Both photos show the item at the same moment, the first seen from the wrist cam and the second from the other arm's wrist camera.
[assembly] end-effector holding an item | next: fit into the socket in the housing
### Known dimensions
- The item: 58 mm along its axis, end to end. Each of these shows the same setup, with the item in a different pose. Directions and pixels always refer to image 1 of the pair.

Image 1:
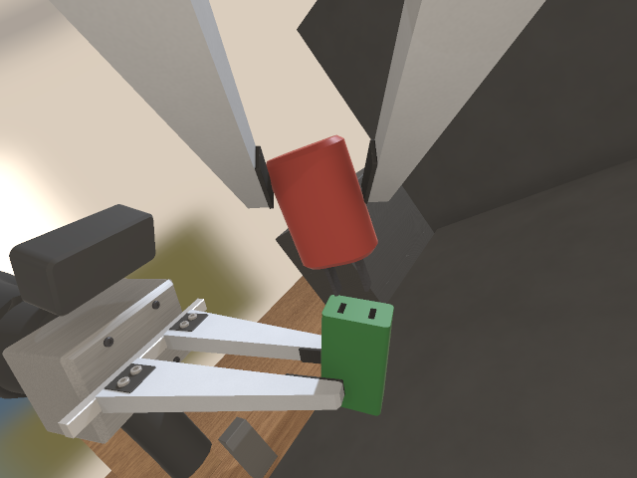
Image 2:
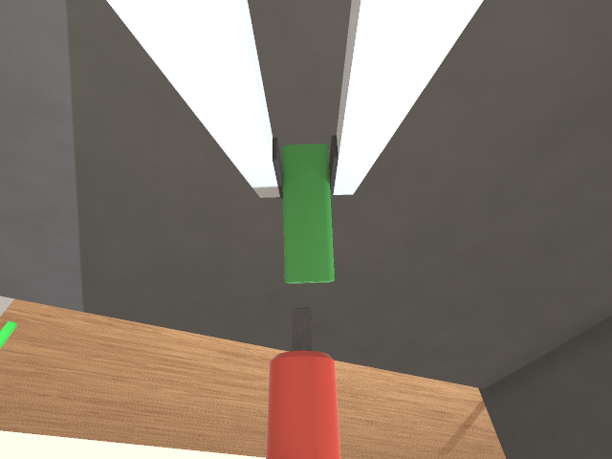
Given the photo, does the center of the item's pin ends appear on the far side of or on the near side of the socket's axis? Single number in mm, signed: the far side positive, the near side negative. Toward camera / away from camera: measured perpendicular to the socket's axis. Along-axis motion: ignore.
-2
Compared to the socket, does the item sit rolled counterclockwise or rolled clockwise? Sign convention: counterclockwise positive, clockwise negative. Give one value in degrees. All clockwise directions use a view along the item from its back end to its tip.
-1
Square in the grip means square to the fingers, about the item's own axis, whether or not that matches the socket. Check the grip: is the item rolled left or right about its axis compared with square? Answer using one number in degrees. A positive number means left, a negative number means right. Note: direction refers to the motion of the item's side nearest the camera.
+20
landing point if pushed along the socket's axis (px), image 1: (352, 313)
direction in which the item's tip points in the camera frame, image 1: [0.34, 0.89, 0.29]

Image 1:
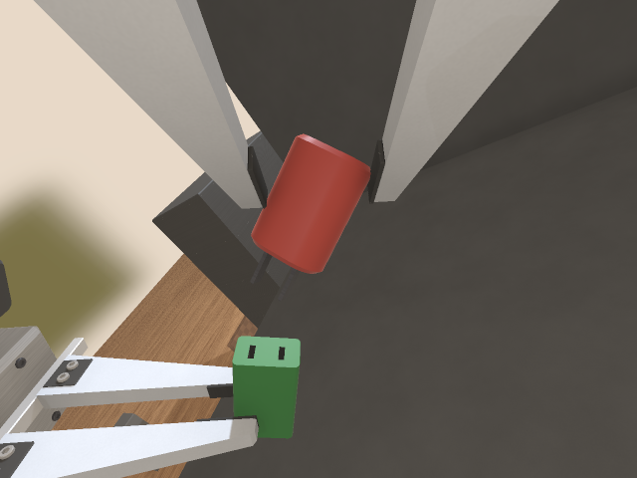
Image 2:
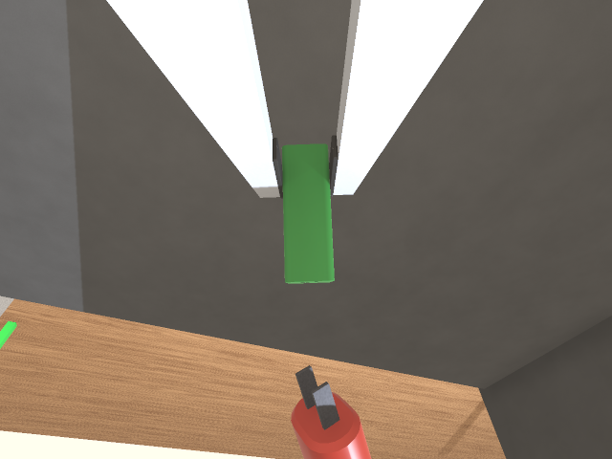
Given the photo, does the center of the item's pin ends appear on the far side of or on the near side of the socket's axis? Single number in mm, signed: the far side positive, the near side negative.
0
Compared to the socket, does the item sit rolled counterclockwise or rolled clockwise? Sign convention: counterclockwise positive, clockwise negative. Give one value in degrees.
-24
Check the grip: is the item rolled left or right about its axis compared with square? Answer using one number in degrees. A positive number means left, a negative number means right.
+19
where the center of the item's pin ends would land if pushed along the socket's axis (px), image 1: (266, 352)
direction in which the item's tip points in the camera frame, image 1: [-0.44, 0.88, 0.19]

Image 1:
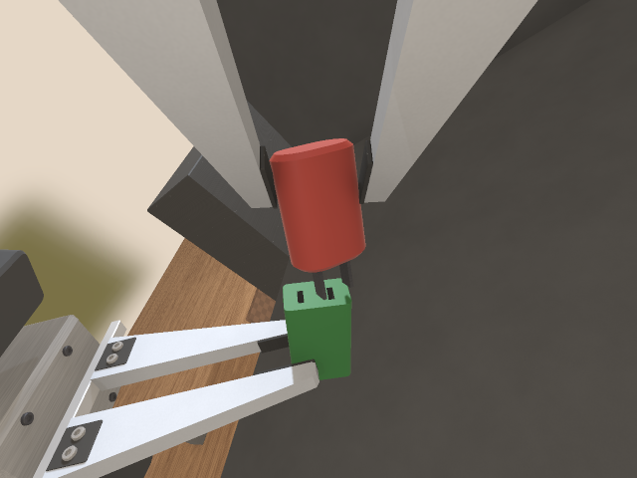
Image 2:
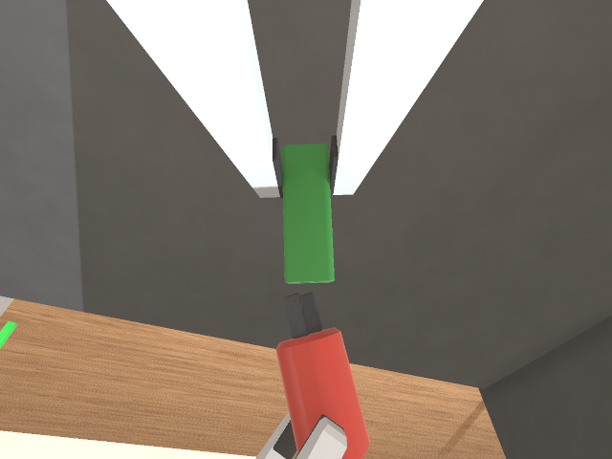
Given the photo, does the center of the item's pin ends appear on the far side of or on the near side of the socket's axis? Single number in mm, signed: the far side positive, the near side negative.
-3
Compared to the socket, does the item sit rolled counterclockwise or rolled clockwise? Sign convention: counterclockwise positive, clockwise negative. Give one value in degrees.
+24
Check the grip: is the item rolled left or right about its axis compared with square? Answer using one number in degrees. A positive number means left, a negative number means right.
-29
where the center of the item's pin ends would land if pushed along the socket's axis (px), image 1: (335, 298)
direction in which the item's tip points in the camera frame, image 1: [0.16, 0.91, 0.37]

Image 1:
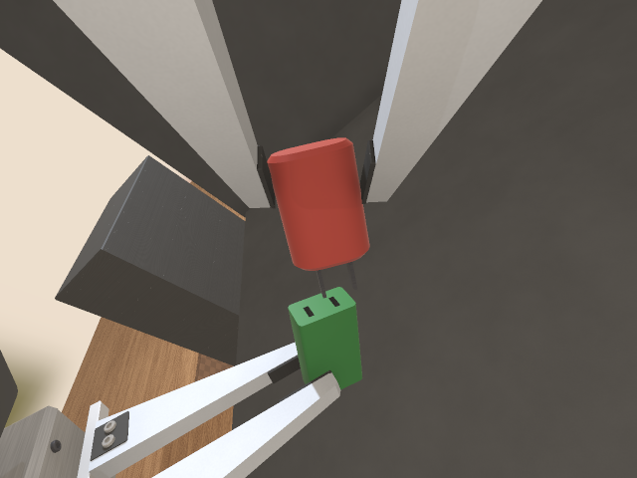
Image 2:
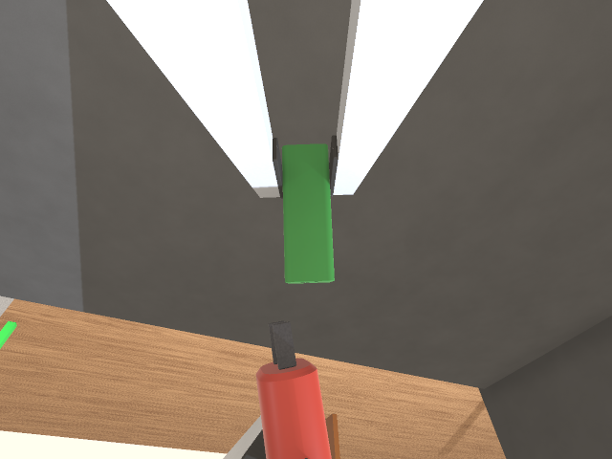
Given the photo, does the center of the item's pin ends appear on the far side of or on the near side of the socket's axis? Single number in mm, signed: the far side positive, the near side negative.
-9
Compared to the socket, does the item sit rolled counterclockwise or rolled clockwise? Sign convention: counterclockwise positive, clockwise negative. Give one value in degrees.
-14
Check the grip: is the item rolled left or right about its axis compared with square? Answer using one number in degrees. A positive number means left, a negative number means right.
-8
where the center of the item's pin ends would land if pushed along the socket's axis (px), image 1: (342, 317)
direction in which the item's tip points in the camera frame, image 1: [0.20, 0.91, 0.37]

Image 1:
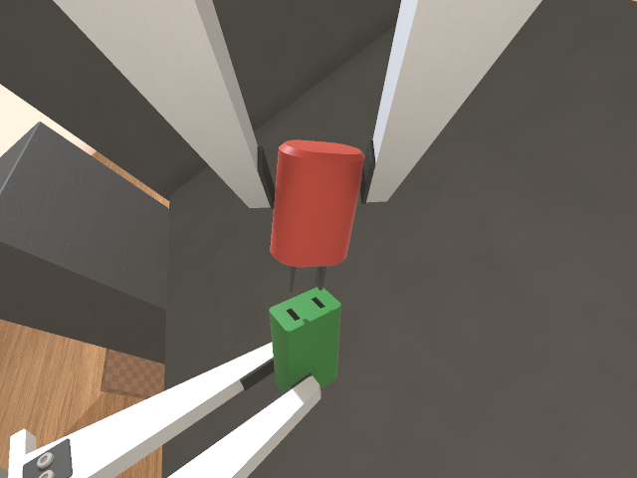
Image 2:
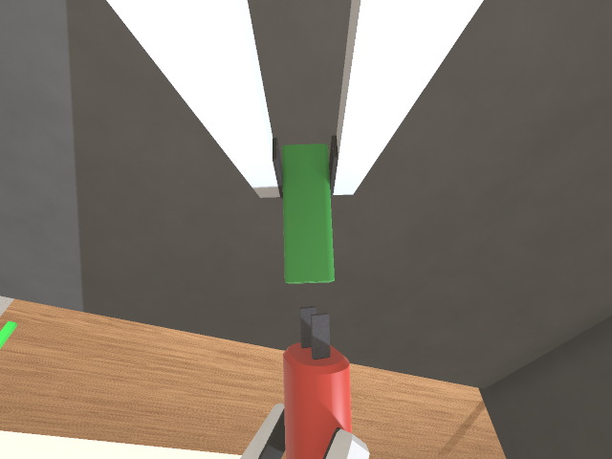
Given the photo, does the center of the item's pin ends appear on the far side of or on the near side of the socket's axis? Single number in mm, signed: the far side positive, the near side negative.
+2
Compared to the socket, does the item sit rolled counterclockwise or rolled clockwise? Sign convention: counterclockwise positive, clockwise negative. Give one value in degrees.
-19
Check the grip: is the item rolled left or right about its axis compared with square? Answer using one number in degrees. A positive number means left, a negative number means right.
-16
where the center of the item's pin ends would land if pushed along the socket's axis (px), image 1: (304, 305)
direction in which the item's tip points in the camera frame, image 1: [-0.14, 0.89, 0.44]
